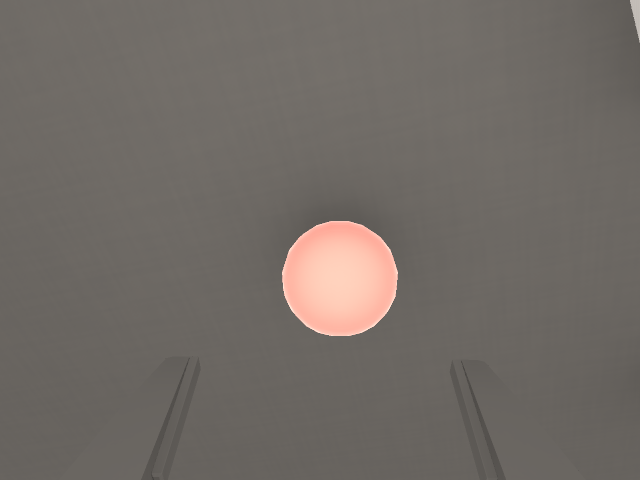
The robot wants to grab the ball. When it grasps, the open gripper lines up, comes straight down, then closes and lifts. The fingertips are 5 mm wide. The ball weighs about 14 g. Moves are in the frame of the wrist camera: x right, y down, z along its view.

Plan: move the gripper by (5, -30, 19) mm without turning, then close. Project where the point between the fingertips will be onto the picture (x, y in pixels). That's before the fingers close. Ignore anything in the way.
(341, 239)

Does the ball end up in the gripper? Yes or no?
No

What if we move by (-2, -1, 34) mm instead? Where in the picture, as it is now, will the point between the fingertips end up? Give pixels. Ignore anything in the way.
(316, 332)

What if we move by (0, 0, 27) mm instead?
(323, 340)

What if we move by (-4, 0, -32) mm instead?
(305, 407)

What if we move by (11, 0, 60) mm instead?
(353, 322)

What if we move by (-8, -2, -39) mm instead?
(275, 412)
